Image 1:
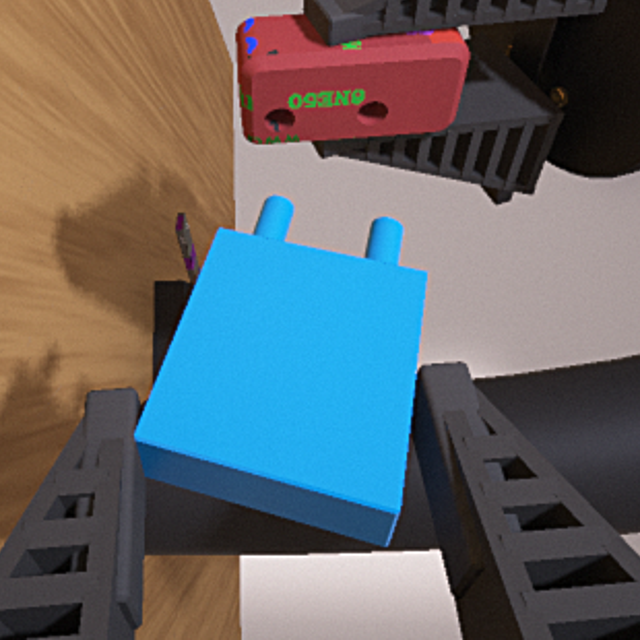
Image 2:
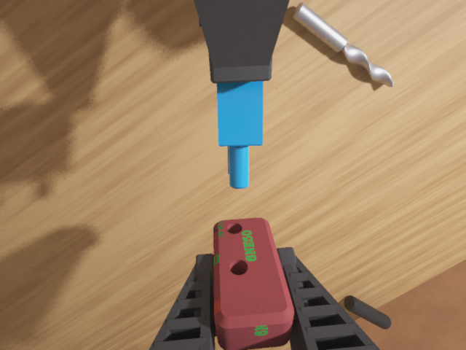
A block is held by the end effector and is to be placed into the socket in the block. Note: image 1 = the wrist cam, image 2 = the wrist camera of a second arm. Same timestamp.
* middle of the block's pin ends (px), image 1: [332, 215]
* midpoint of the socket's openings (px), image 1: [326, 116]
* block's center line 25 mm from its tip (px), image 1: [303, 327]
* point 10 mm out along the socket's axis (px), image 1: [333, 149]
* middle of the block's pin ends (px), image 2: [237, 180]
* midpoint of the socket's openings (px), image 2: [236, 246]
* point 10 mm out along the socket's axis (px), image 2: [235, 227]
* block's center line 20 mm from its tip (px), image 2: [236, 121]
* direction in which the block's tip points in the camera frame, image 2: [0.02, 0.98, 0.19]
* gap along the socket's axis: 0.0286 m
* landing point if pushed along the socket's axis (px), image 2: [239, 239]
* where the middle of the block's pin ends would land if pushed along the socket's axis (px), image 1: [310, 113]
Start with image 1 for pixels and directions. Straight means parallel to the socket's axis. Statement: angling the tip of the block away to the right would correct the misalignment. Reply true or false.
false
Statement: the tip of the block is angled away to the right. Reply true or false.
true
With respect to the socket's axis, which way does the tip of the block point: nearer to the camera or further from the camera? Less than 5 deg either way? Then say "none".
further
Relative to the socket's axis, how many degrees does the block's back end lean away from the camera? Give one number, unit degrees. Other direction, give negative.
-7
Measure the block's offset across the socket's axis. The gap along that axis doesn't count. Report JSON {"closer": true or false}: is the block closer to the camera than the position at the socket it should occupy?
{"closer": true}
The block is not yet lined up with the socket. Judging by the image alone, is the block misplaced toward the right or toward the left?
Toward the left
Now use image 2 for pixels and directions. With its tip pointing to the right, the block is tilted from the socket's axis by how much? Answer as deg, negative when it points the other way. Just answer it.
-1
